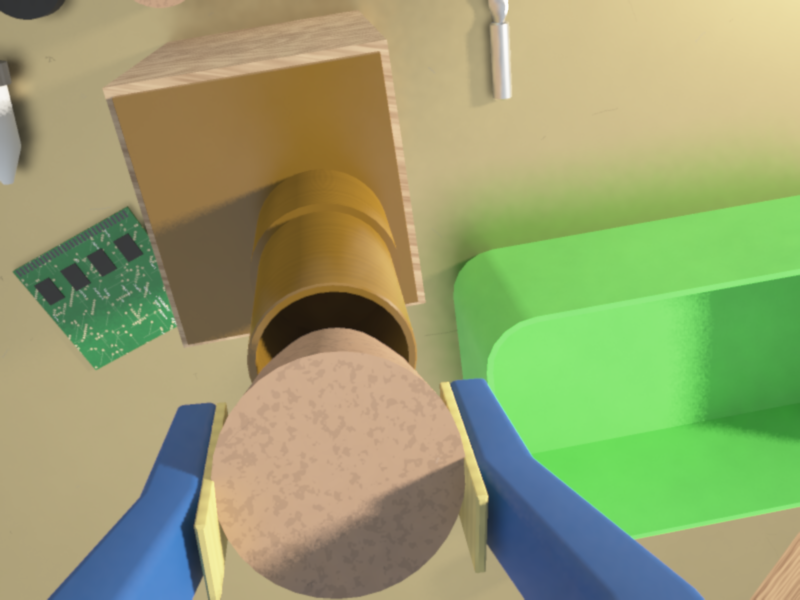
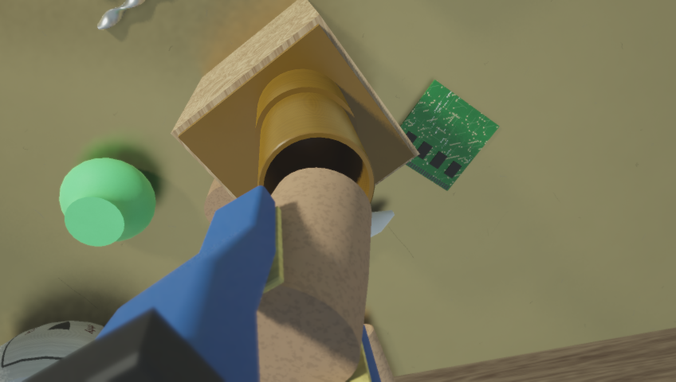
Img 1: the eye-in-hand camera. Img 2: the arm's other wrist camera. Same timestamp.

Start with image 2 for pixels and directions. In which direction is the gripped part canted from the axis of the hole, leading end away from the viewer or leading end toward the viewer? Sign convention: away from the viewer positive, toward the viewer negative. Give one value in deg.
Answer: -7
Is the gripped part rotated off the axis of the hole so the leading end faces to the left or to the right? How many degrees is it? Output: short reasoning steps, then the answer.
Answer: Leading end at (321, 210)
30 mm back along its center line: (295, 290)
If it were straight, that would be at (334, 273)
The difference has a component of 42.4 px to the left
At about 4.57 px/mm, that's 42.4 / 4.57 = 9.3 mm
Its back end leans asin(9.3 / 30) = 18° that way, so its leading end points to the right
Final answer: right, 18°
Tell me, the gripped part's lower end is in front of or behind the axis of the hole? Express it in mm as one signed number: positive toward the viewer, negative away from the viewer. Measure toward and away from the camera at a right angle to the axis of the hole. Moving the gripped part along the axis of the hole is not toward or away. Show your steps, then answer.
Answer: Image 2: leading end at (321, 210), hole at (317, 187)
Image 1: leading end at (336, 400), hole at (333, 361)
Let g be the gap along the axis, d the offset away from image 2's camera, and s the offset to the right in image 2
s ≈ 0.0 mm
In image 2 it looks 6.3 mm out along the axis: 0.42 g + 0.91 d = 6.3
In image 1 it looks 7.3 mm out along the axis: 0.49 g - 0.31 d + 0.81 s = 7.3
Solving: g = 14.9 mm, d = 0.0 mm
Final answer: 0.0
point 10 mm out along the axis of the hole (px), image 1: (335, 386)
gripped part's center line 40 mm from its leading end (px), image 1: (340, 466)
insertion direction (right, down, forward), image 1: [-0.12, -0.42, 0.90]
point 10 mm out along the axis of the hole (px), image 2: (320, 202)
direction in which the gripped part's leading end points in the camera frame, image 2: [0.17, -0.56, 0.81]
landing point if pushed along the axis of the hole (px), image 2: (317, 187)
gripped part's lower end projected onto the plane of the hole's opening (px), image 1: (333, 361)
